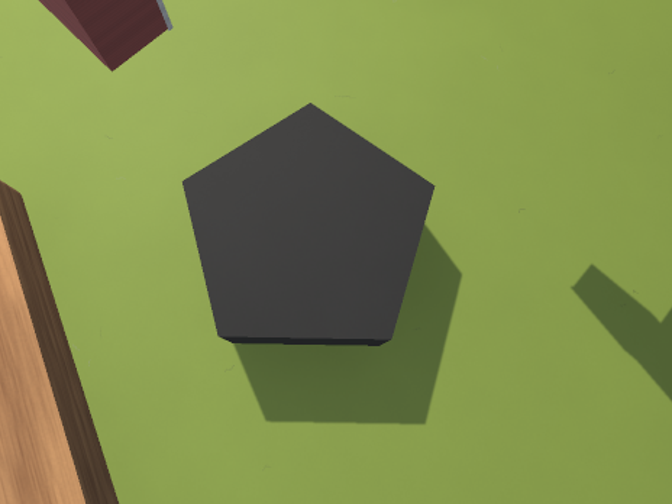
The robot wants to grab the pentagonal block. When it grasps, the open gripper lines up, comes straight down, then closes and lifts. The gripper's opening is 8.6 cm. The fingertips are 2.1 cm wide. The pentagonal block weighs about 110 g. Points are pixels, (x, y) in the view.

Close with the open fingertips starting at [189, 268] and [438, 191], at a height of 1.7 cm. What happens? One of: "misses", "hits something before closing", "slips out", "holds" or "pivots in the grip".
holds
